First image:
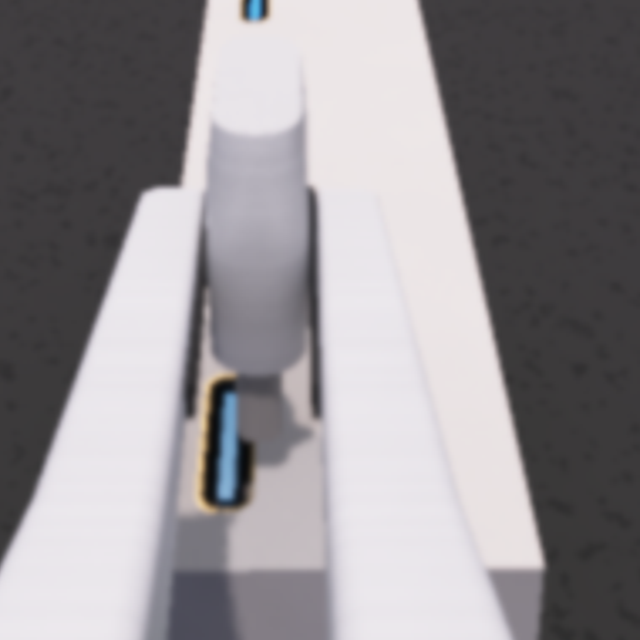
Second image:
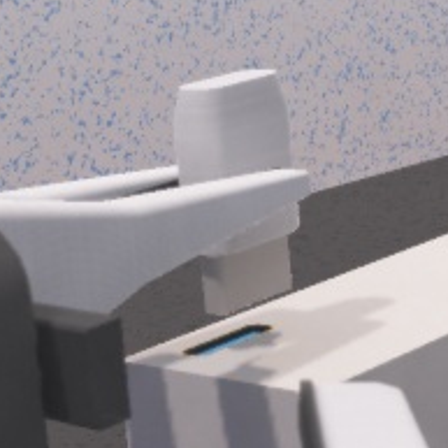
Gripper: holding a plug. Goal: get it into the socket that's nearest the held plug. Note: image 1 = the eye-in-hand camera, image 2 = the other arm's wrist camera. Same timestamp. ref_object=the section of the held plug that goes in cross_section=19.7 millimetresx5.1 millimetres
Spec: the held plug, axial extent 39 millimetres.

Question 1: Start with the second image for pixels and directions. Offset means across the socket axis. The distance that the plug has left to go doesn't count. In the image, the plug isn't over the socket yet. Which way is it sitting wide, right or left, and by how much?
Right, 4.4 mm
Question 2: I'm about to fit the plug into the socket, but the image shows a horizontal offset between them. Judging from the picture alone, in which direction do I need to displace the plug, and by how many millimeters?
Left, 4.4 mm.
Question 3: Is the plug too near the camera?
Yes
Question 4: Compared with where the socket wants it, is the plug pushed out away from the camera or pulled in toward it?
Pulled in
